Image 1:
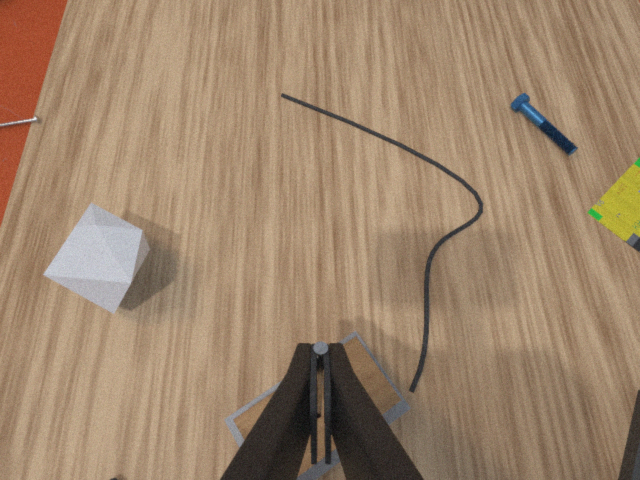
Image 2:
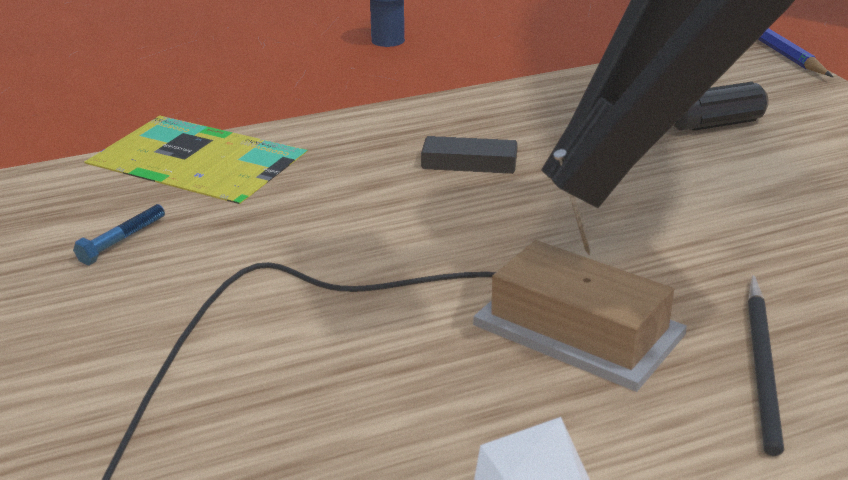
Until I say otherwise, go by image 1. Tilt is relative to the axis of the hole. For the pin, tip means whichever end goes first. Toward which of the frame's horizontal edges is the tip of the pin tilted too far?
Toward the bottom edge

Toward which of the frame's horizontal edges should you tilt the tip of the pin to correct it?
Toward the top edge

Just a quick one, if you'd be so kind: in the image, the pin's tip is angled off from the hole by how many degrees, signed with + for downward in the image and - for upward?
+18°
